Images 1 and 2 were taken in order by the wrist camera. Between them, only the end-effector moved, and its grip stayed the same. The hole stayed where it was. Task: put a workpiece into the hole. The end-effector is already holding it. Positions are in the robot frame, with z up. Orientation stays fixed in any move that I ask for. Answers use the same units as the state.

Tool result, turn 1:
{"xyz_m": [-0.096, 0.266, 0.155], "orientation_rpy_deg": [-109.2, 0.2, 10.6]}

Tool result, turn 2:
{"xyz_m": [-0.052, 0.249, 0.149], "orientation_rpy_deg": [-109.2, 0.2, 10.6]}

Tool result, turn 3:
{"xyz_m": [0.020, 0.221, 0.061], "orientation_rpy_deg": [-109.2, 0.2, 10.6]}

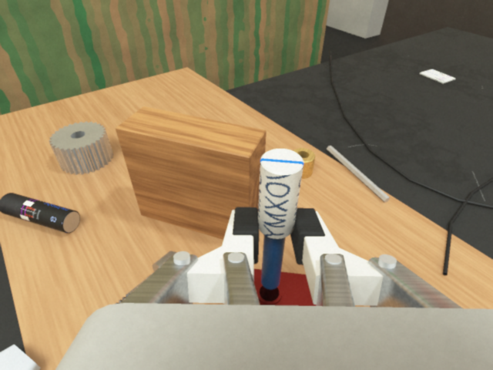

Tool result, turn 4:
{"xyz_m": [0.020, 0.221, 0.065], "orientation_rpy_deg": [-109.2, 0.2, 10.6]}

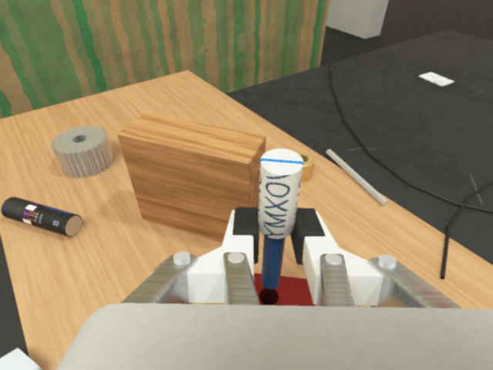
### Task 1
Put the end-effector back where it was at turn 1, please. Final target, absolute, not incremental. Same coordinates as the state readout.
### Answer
[-0.096, 0.266, 0.155]
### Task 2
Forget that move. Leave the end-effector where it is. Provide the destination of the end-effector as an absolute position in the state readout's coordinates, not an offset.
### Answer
[0.020, 0.221, 0.065]
